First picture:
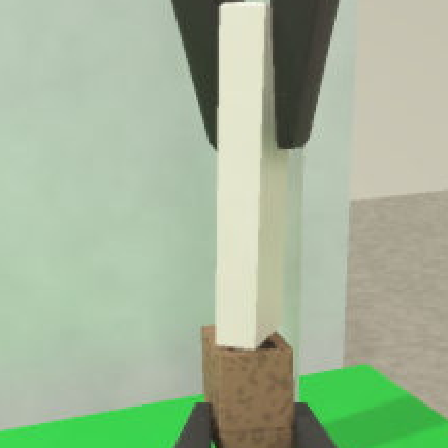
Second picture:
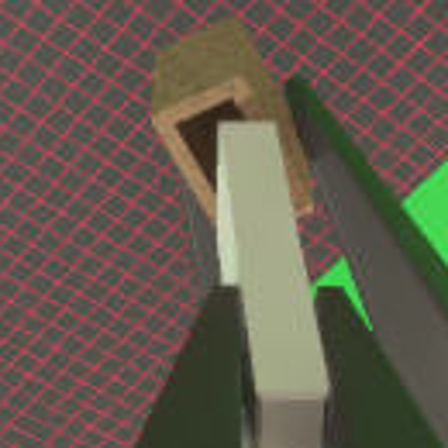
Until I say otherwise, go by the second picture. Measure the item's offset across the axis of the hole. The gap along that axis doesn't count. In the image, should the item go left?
Yes

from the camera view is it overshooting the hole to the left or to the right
to the right

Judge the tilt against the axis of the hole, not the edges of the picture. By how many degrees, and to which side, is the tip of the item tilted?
3° to the left

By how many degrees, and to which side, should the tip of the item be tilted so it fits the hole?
3° to the right

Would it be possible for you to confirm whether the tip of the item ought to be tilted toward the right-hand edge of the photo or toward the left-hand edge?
It ought to be tilted toward the right-hand edge.

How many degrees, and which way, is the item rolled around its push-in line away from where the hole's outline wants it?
28° clockwise.

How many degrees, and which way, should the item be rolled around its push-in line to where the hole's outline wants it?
28° counterclockwise.

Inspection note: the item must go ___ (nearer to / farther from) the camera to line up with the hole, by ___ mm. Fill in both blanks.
Nearer to, 1.8 mm
